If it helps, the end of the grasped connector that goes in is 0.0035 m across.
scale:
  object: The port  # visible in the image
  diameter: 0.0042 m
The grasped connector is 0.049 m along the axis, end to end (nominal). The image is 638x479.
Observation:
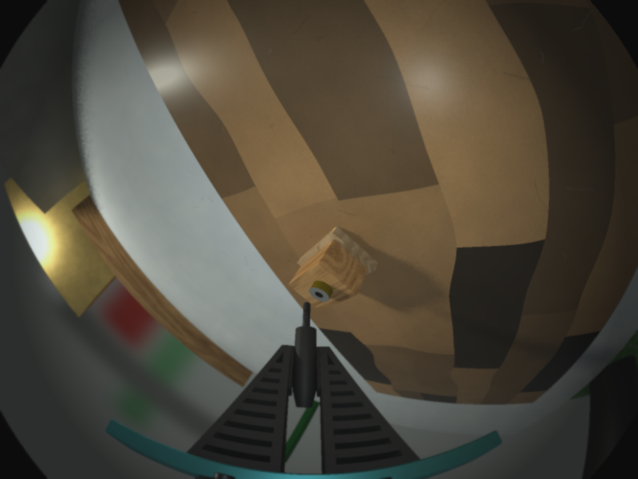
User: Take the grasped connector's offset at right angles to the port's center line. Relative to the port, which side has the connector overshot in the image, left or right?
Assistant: Left
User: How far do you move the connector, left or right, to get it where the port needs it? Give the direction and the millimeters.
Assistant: 2.9 mm right
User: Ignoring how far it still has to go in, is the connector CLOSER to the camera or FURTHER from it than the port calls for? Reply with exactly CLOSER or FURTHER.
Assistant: FURTHER
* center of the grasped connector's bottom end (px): (307,303)
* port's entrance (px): (319,294)
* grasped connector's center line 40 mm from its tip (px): (304,387)
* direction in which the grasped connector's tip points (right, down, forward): [0.00, -0.70, 0.71]
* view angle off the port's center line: 61 degrees
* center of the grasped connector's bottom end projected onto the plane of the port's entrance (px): (309,298)
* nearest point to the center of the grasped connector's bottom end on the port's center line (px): (316,299)
